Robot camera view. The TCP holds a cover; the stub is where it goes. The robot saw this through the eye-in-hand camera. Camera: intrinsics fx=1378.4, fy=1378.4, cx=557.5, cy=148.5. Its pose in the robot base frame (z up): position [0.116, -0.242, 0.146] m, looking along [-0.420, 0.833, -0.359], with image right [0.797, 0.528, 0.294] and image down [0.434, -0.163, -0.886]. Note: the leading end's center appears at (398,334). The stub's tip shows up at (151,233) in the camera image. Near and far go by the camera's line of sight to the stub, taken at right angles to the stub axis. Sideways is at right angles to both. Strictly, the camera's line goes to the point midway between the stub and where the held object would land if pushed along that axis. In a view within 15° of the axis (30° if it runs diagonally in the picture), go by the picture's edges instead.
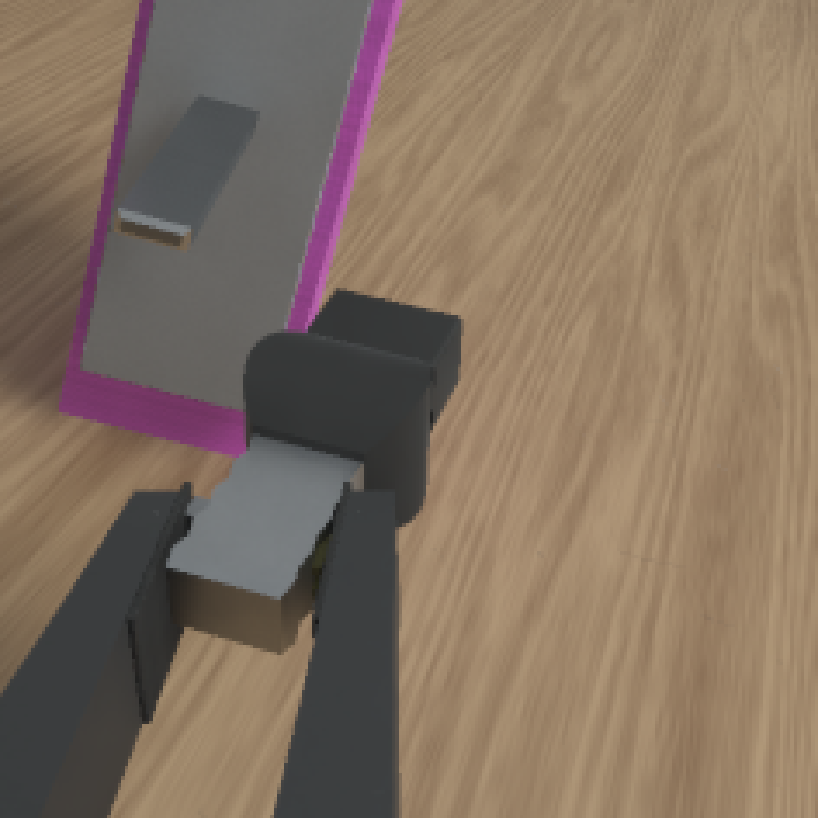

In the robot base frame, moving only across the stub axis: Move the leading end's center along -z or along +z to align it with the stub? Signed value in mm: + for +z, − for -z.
-2.3
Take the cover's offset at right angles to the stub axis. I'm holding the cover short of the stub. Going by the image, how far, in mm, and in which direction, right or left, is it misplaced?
30.9 mm, right
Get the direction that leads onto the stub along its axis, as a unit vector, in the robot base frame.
[-0.55, 0.83, 0.00]
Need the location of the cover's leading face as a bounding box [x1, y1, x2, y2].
[335, 285, 463, 382]
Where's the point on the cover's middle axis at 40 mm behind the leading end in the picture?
(236,591)
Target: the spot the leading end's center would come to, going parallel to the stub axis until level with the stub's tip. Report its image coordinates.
(408,284)
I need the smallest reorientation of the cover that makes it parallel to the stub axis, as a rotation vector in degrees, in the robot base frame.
[-9, -6, 13]
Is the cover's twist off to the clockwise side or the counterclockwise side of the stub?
counterclockwise
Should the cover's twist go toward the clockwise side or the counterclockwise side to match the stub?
clockwise
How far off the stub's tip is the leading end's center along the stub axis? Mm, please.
12.1 mm
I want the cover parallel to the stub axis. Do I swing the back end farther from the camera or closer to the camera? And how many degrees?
closer, 12.2°
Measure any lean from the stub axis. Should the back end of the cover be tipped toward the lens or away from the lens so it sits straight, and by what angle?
Toward the lens, 12.2°
